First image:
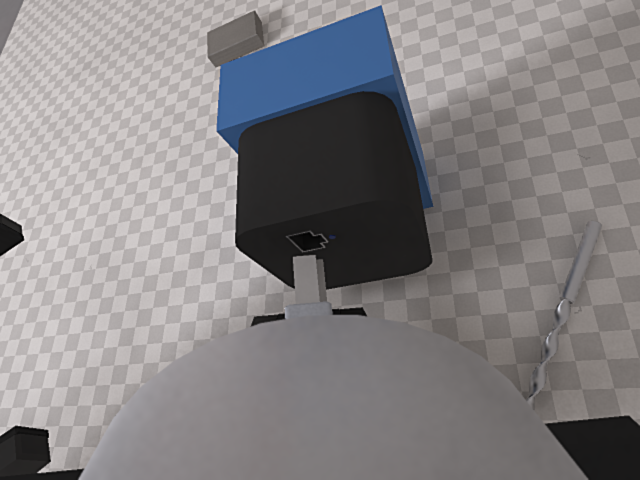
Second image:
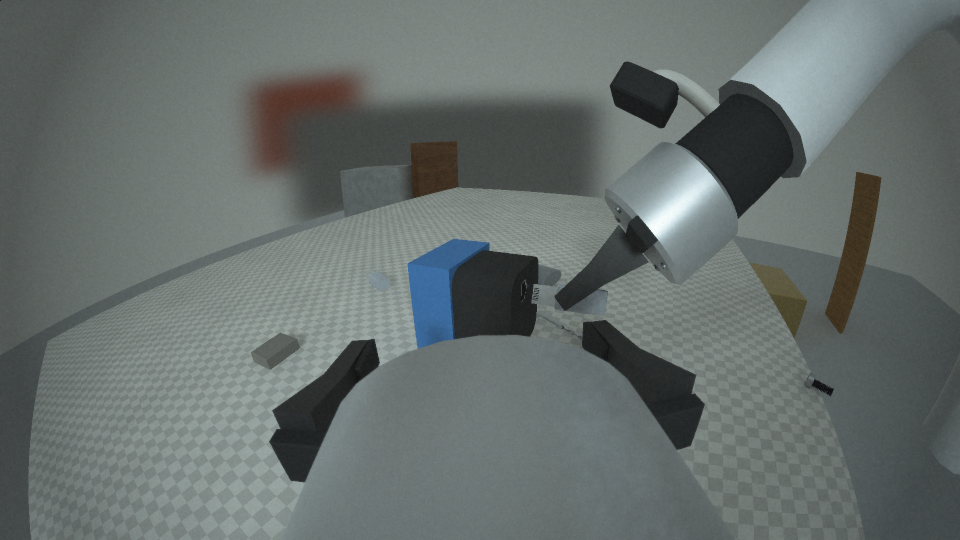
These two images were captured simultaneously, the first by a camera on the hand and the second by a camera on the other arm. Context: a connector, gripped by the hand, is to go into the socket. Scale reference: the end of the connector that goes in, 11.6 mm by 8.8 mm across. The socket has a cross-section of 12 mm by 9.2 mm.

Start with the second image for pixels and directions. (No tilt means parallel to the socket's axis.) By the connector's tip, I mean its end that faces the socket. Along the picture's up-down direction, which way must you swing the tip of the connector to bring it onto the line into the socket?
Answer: Upward

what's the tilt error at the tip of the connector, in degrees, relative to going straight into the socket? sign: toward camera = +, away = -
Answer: +2°

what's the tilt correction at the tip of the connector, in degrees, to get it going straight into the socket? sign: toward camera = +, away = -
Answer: -2°

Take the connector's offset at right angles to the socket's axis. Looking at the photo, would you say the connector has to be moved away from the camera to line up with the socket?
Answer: Yes
